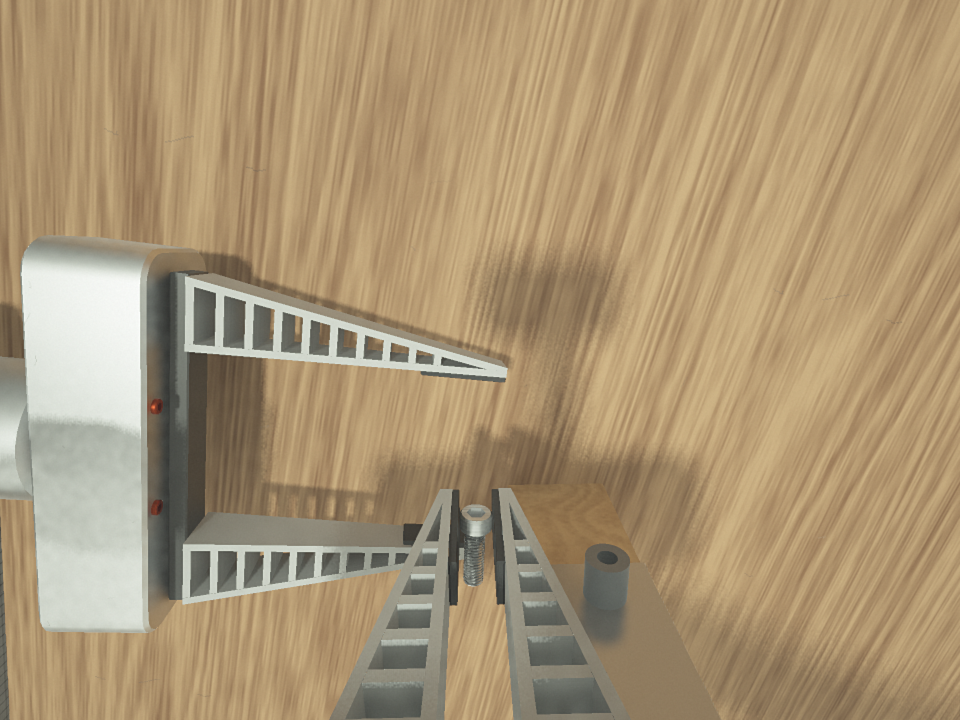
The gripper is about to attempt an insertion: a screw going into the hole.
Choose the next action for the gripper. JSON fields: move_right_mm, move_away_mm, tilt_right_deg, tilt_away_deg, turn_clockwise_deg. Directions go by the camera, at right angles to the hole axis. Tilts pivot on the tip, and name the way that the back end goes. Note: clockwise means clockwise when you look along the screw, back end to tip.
{"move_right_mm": 39.5, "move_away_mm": 15.1, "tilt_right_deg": -3, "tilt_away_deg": 0, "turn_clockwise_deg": 0}
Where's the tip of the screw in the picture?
(473, 579)
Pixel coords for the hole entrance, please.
(607, 557)
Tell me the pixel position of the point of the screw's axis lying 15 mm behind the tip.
(475, 535)
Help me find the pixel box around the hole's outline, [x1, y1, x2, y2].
[596, 550, 617, 564]
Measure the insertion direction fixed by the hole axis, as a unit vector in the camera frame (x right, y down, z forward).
[0.01, 0.96, 0.29]
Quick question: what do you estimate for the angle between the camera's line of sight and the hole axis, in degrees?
53
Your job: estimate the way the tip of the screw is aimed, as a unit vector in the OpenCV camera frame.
[-0.04, 0.96, 0.29]
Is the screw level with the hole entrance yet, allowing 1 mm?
Yes
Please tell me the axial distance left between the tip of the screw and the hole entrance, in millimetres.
0.3
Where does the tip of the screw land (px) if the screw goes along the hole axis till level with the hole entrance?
(473, 580)
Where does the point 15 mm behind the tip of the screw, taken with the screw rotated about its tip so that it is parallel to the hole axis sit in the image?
(472, 535)
